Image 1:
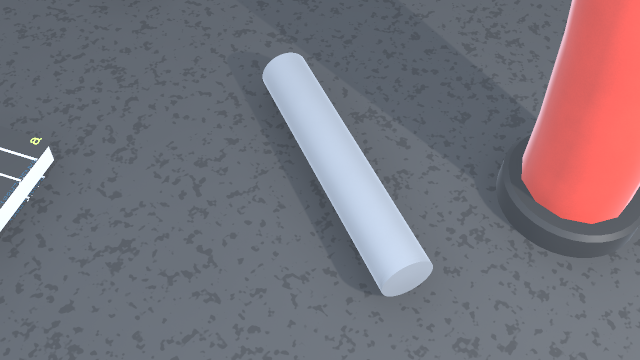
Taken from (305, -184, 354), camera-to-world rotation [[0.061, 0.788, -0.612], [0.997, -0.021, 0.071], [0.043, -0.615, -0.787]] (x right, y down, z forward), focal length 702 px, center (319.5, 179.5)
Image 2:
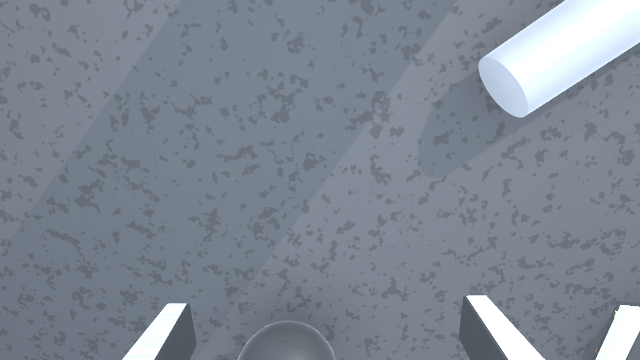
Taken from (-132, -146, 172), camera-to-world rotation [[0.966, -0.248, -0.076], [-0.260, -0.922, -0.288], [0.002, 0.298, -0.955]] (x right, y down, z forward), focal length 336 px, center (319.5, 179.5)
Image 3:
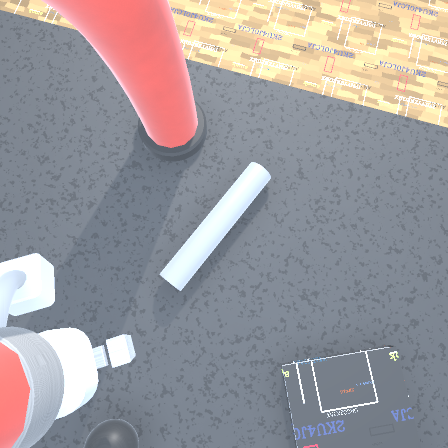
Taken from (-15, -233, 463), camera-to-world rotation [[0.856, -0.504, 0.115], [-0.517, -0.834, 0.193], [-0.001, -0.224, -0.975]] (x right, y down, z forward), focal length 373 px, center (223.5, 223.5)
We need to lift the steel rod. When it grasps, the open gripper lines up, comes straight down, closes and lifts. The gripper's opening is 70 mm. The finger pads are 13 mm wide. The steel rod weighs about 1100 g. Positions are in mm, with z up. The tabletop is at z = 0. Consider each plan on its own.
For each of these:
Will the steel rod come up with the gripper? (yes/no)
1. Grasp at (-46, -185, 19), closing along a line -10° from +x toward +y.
no
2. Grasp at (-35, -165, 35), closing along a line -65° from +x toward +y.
no
